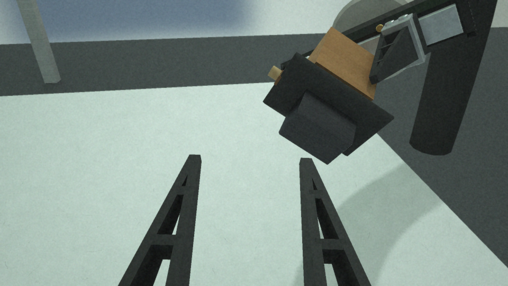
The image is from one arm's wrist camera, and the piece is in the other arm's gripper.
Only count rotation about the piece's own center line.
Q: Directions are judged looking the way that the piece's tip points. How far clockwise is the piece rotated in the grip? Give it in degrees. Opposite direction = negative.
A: +29
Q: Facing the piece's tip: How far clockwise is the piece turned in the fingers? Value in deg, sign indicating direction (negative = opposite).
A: -29
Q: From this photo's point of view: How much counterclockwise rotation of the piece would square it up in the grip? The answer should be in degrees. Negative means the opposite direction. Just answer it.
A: -29
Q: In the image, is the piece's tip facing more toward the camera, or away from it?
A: Toward
